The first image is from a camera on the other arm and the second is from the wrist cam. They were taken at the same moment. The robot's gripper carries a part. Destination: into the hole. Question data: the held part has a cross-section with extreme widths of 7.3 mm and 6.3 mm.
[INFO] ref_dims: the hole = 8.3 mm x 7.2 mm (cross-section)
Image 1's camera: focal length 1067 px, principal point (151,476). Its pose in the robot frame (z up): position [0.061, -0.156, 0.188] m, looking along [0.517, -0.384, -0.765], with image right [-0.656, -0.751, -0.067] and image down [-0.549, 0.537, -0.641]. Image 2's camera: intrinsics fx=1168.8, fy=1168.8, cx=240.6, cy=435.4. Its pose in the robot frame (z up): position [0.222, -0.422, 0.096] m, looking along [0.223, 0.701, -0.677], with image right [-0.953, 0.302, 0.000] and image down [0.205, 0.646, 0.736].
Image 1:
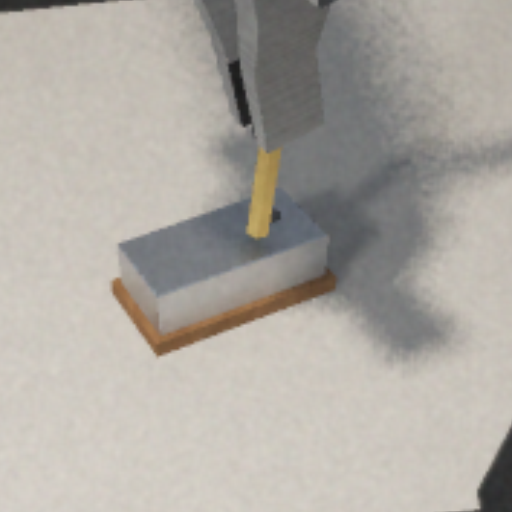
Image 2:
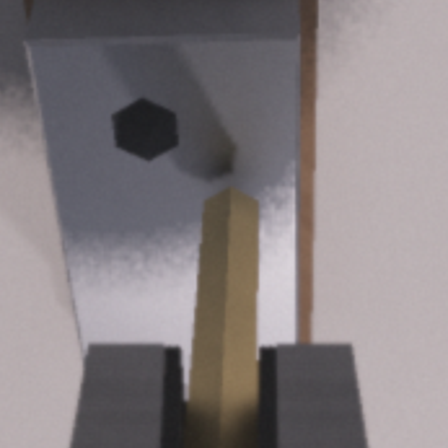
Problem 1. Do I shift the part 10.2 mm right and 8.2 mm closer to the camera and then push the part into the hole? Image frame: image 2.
Not yet. That move goes the wrong way. Swing the part's tail end 8° farther from the camera, pivoting on its tip. Move the part 10.2 mm left and 8.2 mm closer to the camera. Then push it straight in.
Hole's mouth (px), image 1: (268,215)
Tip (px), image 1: (257,232)
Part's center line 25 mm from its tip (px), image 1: (268,158)
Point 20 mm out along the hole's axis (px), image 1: (270,160)
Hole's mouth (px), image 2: (145,130)
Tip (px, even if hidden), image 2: (231,212)
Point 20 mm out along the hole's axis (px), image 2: (134,241)
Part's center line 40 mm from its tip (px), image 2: (221,430)
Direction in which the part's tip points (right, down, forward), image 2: [0.01, -0.63, 0.77]
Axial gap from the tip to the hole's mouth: 3.1 mm
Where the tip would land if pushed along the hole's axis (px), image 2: (231,196)
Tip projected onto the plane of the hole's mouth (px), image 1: (257,241)
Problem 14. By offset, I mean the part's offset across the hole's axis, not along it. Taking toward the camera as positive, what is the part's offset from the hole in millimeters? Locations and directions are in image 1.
12.7 mm
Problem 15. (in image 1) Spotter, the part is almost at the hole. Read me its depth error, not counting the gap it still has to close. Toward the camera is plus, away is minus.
+12.7 mm
